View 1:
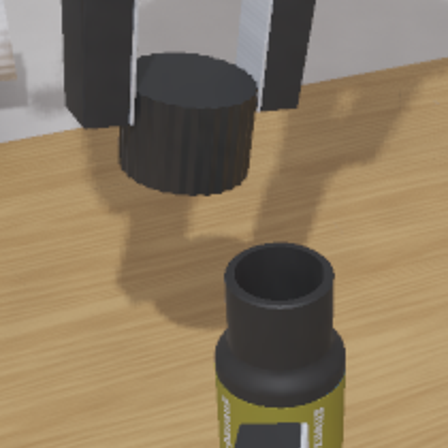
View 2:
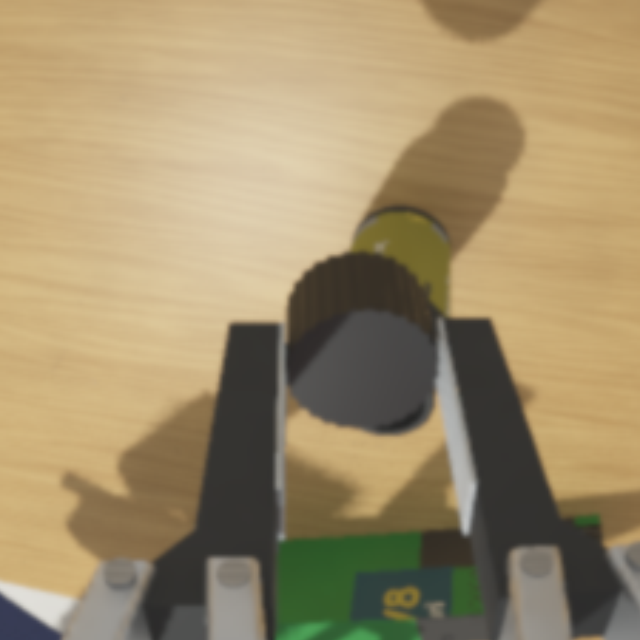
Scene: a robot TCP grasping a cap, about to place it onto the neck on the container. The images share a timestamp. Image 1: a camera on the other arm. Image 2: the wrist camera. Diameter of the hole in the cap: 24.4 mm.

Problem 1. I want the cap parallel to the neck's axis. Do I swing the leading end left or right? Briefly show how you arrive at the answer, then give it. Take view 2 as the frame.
Leading end at (356, 310)
10 mm back along its center line: (359, 340)
If it were straight, that would be at (351, 340)
The difference has a component of 7.6 px right
At about 5.27 px/mm, that's 7.6 / 5.27 = 1.4 mm
Its rear end leans asin(1.4 / 10) = 8° that way, so its leading end points left
So: Right
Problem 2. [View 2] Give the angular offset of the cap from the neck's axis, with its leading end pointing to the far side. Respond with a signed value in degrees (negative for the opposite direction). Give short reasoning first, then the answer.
If it were straight, the cap would be seen about 36° from end-on
It's seen about 35° from end-on
Its rear end leans 36 - 35 = 1° to the near side, so its leading end points to the far side
So: 1
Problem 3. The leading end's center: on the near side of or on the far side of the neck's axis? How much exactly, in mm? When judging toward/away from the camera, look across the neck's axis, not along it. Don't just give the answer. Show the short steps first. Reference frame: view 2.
View 2: leading end at (356, 310), neck at (385, 401)
View 1: leading end at (184, 164), neck at (279, 272)
Let g be the gap along the axis, d the offset away from view 2's camera, and s the offset to the right in view 2
s ≈ -8.5 mm
In view 2 it looks -17.5 mm out along the axis: 0.66 g + 0.75 d + 0.02 s = -17.5
In view 1 it looks 23.6 mm out along the axis: 0.8 g - 0.55 d + 0.24 s = 23.6
Solving: g = 10.1 mm, d = -32.0 mm
So: Near side, 32.0 mm
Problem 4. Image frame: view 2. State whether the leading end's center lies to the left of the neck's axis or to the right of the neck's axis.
Left
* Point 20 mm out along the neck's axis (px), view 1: (278, 190)
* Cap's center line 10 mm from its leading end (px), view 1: (187, 122)
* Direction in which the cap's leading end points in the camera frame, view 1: [-0.16, 0.79, 0.59]
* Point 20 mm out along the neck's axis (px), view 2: (378, 463)
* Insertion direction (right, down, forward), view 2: [0.15, -0.54, 0.83]
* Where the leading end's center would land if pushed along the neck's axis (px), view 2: (361, 282)
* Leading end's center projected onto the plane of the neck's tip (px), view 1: (187, 204)
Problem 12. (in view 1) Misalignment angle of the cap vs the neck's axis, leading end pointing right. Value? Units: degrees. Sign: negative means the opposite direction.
-7
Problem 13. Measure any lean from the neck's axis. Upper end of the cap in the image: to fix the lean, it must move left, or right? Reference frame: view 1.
left
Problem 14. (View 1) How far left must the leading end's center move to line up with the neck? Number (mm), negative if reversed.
-19.1
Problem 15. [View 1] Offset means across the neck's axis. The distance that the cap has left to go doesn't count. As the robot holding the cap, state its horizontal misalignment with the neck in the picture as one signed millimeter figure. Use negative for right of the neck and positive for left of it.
+19.1 mm
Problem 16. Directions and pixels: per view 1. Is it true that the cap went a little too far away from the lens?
Yes
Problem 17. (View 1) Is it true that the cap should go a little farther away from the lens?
No
